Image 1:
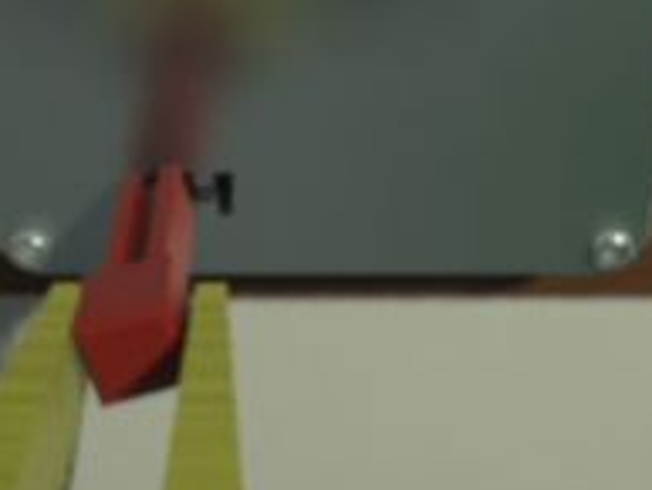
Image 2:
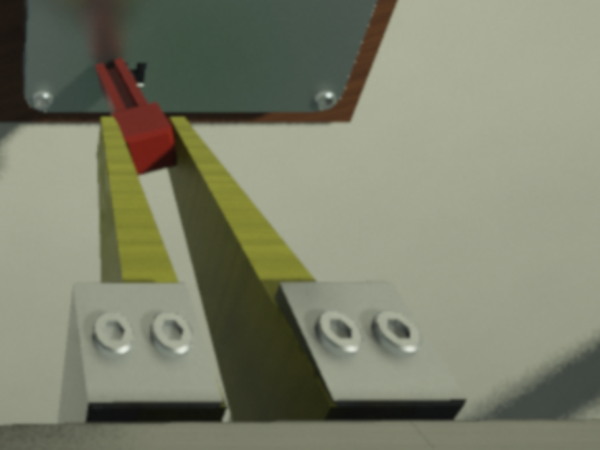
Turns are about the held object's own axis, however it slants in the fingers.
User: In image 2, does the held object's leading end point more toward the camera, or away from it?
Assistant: Away
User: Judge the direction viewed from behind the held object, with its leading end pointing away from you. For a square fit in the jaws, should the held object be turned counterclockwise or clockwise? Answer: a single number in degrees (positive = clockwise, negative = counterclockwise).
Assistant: 15.5
